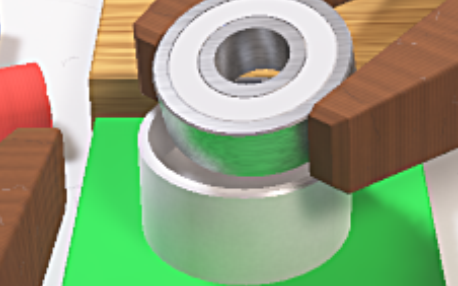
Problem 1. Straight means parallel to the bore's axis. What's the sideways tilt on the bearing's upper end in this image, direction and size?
Left, 8°
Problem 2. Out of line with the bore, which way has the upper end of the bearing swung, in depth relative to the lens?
Toward the lens
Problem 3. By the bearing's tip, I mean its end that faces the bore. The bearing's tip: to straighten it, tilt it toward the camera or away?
Toward, by 17°.
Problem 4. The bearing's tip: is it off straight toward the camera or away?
Away, by 17°.
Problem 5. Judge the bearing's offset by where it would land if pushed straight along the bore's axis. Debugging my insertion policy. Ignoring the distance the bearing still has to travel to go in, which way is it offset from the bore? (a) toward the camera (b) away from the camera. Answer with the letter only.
a
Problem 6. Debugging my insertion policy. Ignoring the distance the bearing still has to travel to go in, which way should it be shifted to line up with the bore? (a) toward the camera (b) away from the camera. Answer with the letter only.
b
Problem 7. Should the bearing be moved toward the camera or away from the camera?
away from the camera
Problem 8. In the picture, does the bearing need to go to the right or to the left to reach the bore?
It needs to go to the left.
